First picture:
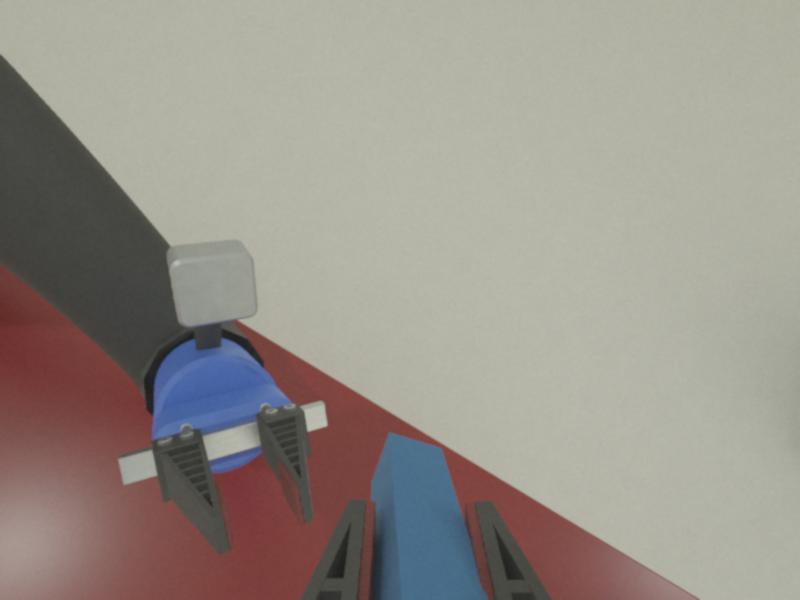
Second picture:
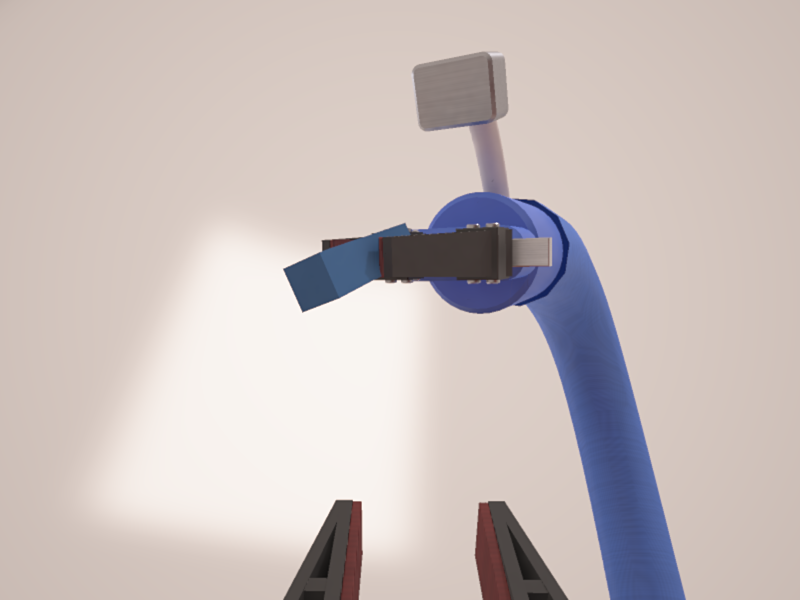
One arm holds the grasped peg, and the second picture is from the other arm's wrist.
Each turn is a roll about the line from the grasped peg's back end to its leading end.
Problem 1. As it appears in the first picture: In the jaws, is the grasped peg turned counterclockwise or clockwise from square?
Clockwise
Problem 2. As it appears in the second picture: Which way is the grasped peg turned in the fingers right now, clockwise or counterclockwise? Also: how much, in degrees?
Counterclockwise, 18 degrees
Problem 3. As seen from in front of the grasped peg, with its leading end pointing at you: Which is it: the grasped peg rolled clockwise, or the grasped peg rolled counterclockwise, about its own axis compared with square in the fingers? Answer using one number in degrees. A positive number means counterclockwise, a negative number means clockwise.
+18
